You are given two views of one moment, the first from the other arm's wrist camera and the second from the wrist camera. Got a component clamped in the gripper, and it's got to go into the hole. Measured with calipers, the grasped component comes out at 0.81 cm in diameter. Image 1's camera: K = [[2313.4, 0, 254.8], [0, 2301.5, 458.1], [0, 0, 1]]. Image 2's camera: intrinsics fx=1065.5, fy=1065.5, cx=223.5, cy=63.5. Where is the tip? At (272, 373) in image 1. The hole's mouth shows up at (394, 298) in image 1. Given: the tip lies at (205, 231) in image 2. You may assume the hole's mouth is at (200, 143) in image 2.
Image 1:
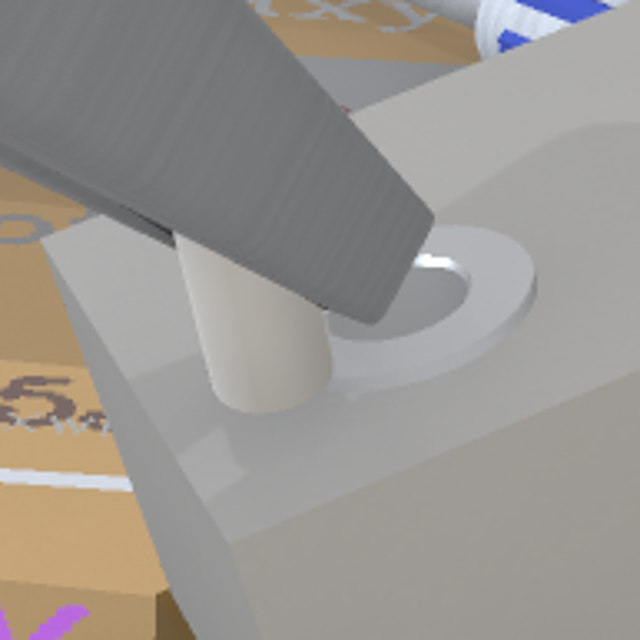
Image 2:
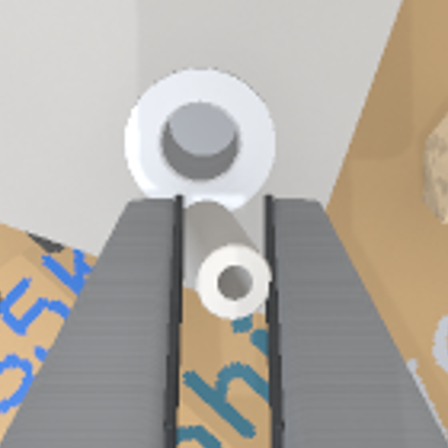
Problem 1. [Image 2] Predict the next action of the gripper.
Tilt the component's rear end 9 degrees left, pivoting on its tip. Move the component 0.7 mm left and 11.2 mm toward the top of the picture. Then push it straight in.
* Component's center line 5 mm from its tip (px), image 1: (259, 313)
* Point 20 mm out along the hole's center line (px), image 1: (320, 33)
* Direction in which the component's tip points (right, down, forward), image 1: [0.18, 0.75, 0.64]
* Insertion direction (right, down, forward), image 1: [0.27, 0.81, 0.53]
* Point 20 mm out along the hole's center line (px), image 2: (196, 171)
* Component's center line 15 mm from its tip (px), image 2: (223, 263)
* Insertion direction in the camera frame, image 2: [0.00, -0.07, 1.00]
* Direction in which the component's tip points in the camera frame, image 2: [-0.15, -0.08, 0.98]
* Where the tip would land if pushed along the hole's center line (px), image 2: (205, 230)
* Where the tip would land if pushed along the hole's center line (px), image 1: (275, 383)
